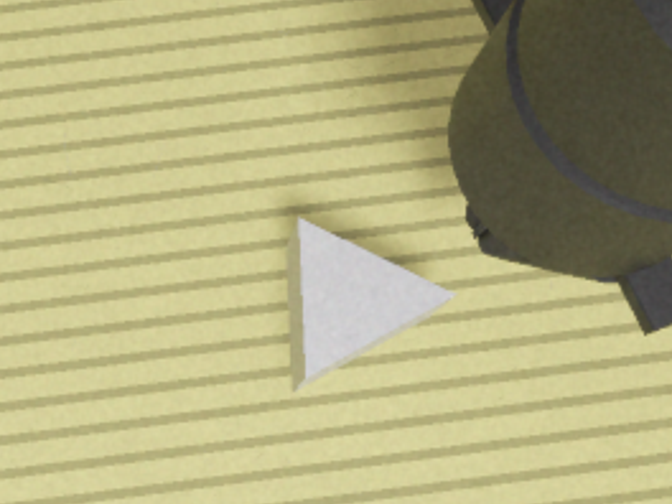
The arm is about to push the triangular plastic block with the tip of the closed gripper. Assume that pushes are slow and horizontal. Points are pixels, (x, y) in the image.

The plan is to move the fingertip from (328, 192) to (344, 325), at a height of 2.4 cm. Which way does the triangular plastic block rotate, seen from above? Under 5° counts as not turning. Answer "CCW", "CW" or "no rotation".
CCW
